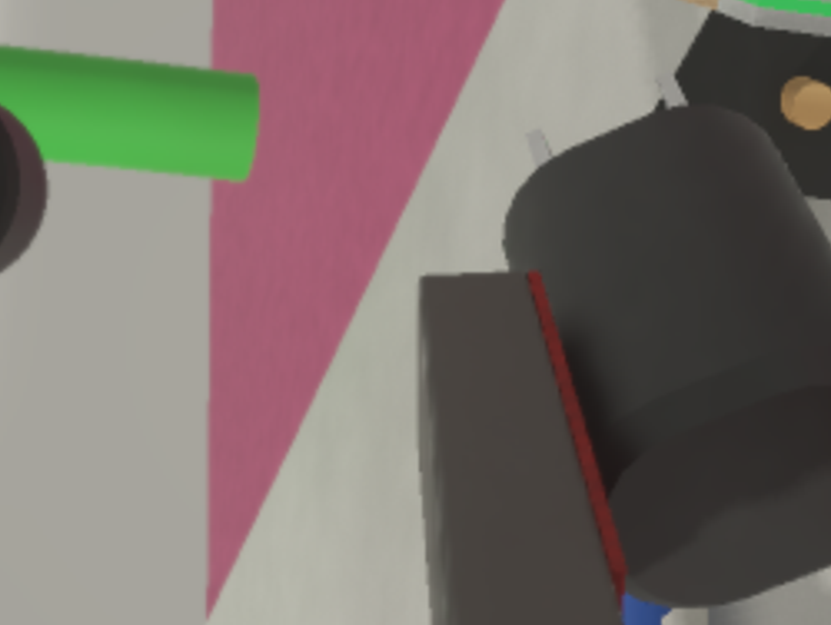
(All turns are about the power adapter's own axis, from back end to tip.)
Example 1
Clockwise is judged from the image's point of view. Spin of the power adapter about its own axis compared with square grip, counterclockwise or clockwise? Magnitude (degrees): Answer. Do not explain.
Counterclockwise, 24°

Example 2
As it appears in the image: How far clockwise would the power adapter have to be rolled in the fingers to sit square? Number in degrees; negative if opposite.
24

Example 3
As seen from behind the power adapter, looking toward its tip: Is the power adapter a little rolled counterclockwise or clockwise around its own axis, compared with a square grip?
Counterclockwise
